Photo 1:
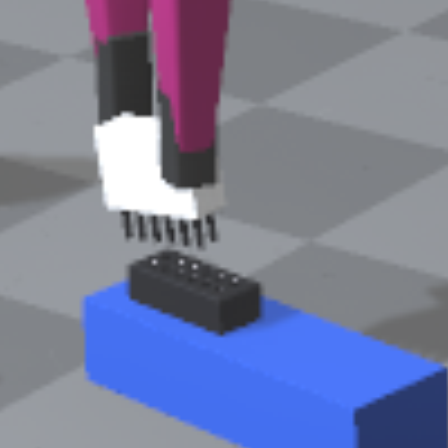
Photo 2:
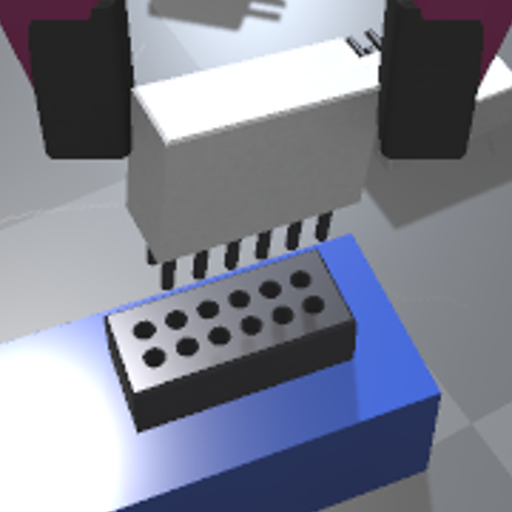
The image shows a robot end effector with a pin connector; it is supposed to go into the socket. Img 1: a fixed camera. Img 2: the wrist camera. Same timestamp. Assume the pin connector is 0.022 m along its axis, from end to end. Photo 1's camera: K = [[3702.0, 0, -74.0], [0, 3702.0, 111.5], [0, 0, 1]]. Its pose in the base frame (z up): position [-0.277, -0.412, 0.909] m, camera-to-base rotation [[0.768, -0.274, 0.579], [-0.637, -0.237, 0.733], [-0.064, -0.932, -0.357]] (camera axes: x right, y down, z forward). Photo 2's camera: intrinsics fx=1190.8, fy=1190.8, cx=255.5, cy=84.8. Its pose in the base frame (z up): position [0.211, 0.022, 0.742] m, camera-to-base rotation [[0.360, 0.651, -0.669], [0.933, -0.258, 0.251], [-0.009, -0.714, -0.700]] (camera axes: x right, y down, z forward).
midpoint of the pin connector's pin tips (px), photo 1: (171, 239)
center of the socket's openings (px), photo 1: (193, 273)
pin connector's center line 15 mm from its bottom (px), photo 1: (158, 161)
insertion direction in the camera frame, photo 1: [0.06, 0.93, 0.36]
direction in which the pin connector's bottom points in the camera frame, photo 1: [0.17, 0.95, 0.28]
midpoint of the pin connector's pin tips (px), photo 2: (238, 248)
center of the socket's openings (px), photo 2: (229, 317)
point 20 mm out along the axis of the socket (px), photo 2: (224, 192)
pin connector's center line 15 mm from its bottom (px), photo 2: (253, 141)
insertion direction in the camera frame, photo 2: [0.01, 0.71, 0.70]
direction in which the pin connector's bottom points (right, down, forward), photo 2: [-0.10, 0.76, 0.64]
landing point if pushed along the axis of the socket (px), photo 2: (239, 288)
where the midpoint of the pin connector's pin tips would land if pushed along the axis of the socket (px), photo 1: (173, 274)

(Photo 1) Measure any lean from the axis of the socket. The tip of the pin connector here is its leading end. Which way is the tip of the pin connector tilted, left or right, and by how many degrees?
Right, 6.3 degrees

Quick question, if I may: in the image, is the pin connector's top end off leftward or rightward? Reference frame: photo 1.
It is off 6.3° leftward.

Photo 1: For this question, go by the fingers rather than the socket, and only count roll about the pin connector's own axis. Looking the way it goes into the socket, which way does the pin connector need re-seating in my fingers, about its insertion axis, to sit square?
Clockwise

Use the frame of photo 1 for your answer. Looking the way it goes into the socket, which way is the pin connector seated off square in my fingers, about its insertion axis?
Counterclockwise

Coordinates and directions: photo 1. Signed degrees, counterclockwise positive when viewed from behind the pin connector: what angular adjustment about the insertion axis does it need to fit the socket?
-5.6

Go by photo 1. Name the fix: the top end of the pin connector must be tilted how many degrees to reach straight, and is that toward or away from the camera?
4.4 degrees toward the camera

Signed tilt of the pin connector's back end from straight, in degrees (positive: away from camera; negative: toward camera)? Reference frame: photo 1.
+4.4°

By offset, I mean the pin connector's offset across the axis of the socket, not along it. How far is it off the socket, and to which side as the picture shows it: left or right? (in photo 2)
1.2 mm to the right

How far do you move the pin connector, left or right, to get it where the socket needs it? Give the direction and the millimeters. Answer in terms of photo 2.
1.2 mm left
